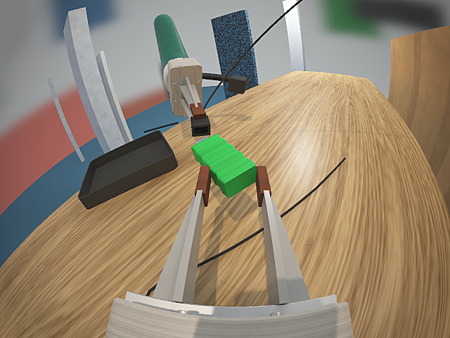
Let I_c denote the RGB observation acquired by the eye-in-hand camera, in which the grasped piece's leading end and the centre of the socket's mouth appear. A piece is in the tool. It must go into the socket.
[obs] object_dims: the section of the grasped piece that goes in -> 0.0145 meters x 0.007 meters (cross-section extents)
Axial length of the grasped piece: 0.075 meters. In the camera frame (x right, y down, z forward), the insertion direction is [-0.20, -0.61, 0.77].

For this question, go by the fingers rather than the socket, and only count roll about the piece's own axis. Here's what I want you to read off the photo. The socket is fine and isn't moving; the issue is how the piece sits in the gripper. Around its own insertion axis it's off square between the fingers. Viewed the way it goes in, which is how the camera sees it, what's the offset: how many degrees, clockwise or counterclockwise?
11 degrees counterclockwise

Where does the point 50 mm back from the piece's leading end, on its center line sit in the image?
(225,165)

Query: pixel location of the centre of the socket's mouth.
(201,130)

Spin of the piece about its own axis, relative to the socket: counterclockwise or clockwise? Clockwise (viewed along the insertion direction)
counterclockwise

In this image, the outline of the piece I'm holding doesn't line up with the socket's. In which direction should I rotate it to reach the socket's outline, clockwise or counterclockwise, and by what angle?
Clockwise, 13°.

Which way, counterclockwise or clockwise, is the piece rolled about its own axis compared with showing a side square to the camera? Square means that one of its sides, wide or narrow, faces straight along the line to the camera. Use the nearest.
clockwise

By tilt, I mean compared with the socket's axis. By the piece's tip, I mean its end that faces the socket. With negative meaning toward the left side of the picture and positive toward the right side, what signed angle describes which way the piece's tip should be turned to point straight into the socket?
+19°

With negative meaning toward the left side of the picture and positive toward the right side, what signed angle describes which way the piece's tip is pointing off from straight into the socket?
-19°

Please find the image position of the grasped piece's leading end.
(201,141)

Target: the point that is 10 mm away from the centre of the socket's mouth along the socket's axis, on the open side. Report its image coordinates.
(201,134)

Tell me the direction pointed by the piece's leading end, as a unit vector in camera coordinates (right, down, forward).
[-0.51, -0.52, 0.69]

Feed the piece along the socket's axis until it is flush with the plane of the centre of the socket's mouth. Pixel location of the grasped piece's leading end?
(199,132)

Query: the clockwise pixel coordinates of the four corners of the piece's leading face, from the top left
(194,142), (206,136), (207,141), (196,147)
